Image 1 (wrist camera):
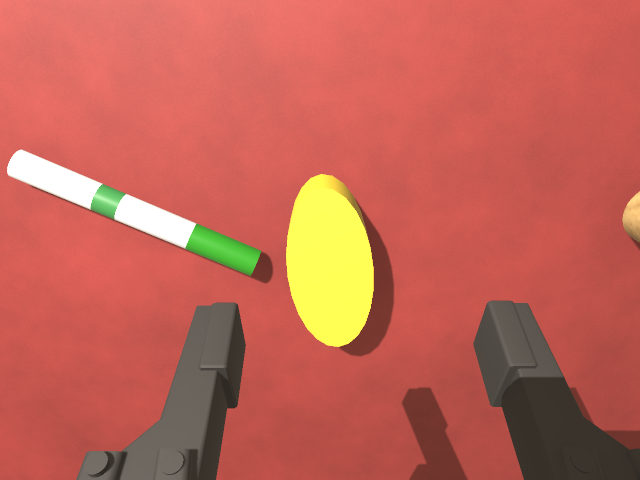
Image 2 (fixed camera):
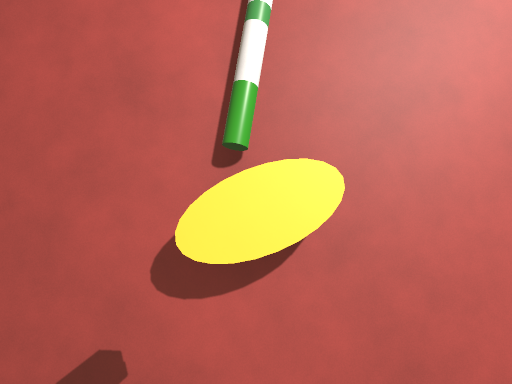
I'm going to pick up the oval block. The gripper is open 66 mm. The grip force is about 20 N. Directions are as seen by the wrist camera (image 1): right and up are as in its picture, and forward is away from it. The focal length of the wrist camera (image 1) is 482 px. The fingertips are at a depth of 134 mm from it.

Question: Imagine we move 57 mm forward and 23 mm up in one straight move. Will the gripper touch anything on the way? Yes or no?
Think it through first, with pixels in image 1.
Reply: Path of the gripper's tip: [360, 323] to [349, 240]
Height above the table: 149 mm to 88 mm
Nothing is in the way.
Answer: No

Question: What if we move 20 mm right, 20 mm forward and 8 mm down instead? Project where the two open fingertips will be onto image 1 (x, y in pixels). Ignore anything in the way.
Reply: [314, 340] and [521, 338]
